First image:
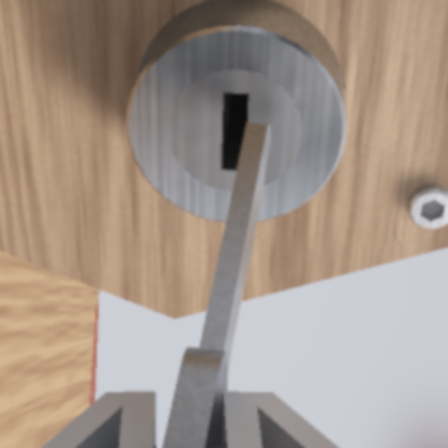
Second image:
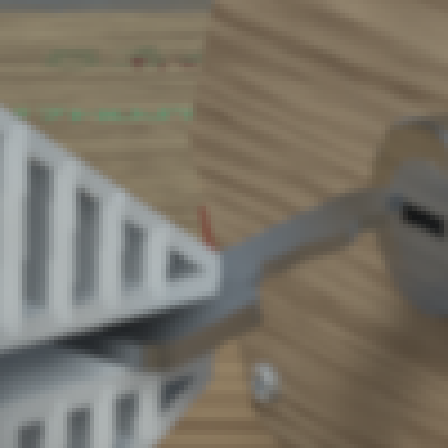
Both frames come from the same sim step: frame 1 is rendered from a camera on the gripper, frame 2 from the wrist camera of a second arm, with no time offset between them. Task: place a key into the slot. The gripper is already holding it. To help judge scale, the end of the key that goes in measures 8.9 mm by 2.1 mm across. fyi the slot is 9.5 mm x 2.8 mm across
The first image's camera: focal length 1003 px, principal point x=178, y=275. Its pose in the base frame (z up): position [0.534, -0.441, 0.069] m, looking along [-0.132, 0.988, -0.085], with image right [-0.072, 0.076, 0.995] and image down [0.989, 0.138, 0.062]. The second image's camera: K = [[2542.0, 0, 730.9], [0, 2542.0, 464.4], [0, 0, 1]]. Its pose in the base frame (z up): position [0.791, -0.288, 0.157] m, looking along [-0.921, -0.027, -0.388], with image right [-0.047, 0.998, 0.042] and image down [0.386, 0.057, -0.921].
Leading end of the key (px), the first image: x=260, y=133
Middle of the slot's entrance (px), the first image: x=234, y=132
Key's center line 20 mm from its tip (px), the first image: x=230, y=283
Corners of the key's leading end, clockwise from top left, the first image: x=251, y=123, x=271, y=125, x=270, y=143, x=250, y=141
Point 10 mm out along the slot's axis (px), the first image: x=228, y=178
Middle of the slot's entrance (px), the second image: x=423, y=219
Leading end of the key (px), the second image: x=393, y=197
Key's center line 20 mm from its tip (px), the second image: x=282, y=252
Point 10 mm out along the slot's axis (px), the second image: x=352, y=234
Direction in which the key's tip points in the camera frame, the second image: [0.53, -0.39, 0.75]
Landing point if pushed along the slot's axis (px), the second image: x=415, y=192
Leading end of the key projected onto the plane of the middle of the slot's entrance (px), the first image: x=261, y=120
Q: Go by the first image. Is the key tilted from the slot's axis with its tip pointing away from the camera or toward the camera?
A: Toward
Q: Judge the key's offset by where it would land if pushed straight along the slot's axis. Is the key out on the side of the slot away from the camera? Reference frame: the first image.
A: No
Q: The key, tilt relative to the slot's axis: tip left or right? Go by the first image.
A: Right
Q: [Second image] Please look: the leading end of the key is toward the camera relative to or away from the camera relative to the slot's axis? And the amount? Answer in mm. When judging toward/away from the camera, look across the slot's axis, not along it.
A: 0.5 mm away
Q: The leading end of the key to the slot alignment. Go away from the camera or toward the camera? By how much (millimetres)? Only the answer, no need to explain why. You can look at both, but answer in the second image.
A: 0.5 mm toward
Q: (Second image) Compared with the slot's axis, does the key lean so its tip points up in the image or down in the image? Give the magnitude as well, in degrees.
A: 11° up
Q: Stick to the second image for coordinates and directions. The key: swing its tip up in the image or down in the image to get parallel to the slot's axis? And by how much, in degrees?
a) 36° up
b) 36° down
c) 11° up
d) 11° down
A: d
